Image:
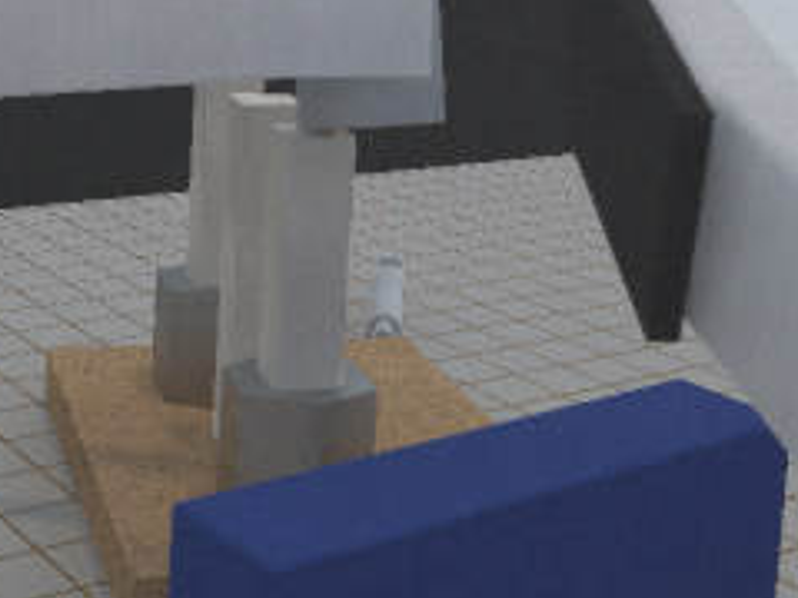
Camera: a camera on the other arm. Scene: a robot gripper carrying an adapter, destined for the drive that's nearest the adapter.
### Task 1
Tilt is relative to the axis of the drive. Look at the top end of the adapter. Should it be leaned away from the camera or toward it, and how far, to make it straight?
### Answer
Toward the camera, 7 degrees

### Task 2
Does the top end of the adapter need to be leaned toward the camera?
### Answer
Yes

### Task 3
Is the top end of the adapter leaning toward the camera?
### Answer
No

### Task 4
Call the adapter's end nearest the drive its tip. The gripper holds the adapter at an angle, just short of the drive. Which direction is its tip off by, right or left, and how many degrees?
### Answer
Right, 6 degrees

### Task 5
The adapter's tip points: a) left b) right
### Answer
b

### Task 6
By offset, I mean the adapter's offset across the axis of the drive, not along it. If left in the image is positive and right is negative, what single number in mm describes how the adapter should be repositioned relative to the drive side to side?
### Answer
+10.5 mm
